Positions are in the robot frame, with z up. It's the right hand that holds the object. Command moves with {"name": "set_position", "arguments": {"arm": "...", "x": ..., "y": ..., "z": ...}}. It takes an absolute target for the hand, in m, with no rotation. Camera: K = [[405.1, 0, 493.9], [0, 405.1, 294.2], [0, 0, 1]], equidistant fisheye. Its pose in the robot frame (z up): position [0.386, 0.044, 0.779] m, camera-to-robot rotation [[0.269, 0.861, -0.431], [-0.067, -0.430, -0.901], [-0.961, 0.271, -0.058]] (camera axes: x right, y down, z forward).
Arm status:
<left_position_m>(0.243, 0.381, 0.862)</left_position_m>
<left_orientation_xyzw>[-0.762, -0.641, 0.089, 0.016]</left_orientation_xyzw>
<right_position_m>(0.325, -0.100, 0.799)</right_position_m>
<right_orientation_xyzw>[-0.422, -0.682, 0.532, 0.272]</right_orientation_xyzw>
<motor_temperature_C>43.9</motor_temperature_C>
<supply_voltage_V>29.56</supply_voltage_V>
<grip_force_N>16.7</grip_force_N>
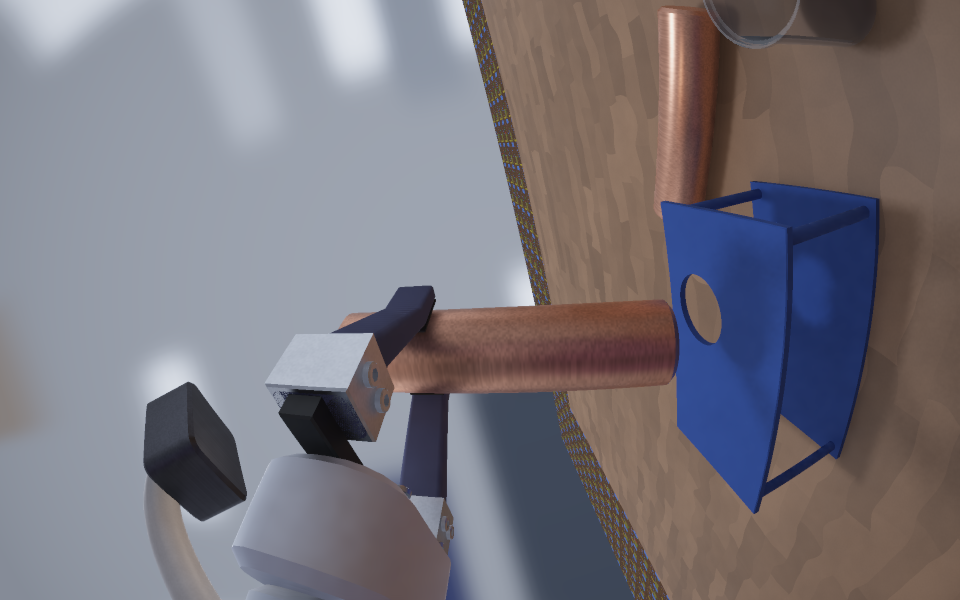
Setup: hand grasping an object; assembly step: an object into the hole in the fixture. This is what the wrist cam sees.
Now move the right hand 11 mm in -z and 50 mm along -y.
{"name": "set_position", "arguments": {"arm": "right", "x": 0.325, "y": -0.150, "z": 0.788}}
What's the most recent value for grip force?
16.7 N
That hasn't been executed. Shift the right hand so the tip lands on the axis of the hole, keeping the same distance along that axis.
{"name": "set_position", "arguments": {"arm": "right", "x": 0.314, "y": -0.114, "z": 0.799}}
